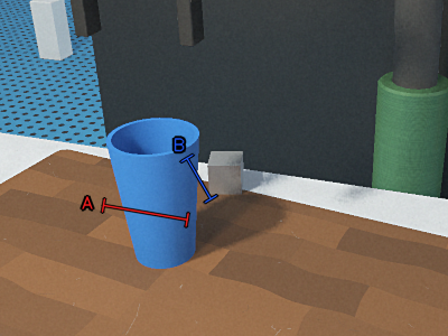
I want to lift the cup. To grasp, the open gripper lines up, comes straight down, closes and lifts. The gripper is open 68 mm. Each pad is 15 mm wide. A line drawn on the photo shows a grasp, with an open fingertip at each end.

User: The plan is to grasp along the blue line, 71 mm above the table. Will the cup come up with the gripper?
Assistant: No
